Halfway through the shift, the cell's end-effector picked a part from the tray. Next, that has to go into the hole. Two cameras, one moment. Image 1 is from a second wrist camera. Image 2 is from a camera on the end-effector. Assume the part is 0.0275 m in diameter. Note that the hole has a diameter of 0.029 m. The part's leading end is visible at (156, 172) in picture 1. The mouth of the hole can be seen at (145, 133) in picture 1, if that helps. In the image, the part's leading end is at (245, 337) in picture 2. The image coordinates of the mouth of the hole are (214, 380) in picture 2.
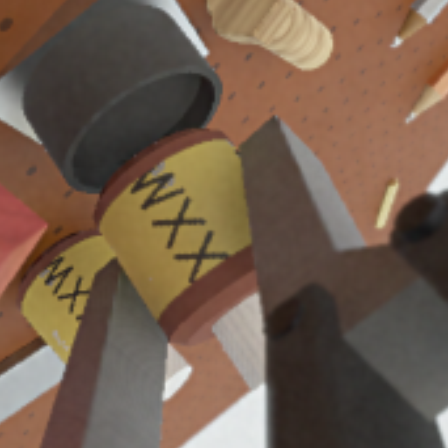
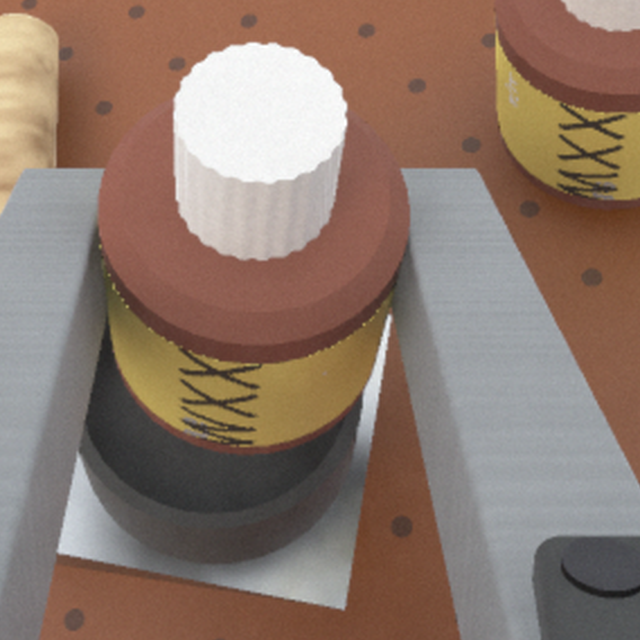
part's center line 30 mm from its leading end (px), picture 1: (252, 314)
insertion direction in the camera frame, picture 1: [-0.55, -0.76, 0.34]
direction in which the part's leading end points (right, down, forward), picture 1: [-0.54, -0.79, 0.28]
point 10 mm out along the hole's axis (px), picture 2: (211, 343)
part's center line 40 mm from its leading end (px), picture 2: (260, 113)
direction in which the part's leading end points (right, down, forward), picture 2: [-0.03, 0.54, 0.84]
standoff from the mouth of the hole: 0.6 cm
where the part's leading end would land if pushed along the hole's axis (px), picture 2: (245, 357)
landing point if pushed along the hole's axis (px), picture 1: (139, 148)

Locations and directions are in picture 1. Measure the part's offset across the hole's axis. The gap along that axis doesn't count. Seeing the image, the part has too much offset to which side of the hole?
The left

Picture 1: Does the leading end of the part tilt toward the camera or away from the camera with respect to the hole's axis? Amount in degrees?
toward, 3°

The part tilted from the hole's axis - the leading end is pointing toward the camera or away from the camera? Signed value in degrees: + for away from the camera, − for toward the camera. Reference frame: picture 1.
-3

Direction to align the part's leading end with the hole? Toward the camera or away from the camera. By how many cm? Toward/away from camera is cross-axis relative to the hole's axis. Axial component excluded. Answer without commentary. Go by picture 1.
toward, 0.4 cm

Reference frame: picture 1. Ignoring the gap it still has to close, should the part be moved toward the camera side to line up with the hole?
Yes

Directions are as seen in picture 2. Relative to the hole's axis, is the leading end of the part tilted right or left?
left
